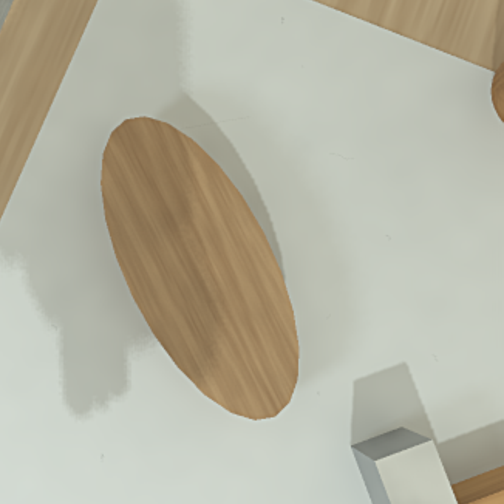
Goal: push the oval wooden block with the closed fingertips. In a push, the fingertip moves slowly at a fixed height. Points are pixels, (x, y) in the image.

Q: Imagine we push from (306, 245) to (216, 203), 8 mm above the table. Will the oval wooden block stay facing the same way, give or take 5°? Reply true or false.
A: false
